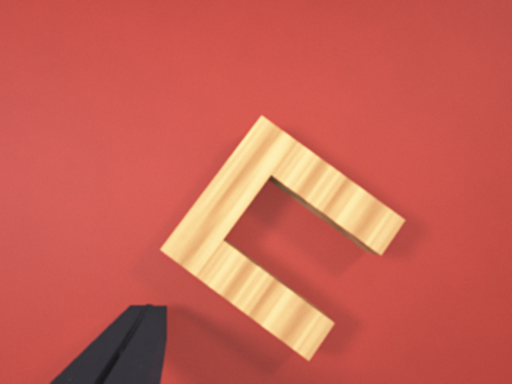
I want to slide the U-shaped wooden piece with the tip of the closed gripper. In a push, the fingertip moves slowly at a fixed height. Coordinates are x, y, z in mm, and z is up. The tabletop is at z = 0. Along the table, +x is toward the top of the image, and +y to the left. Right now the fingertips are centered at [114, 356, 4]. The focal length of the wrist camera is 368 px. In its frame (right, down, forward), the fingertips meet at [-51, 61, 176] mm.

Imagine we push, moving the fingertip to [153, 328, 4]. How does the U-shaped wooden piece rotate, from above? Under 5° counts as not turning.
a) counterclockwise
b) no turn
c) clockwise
c
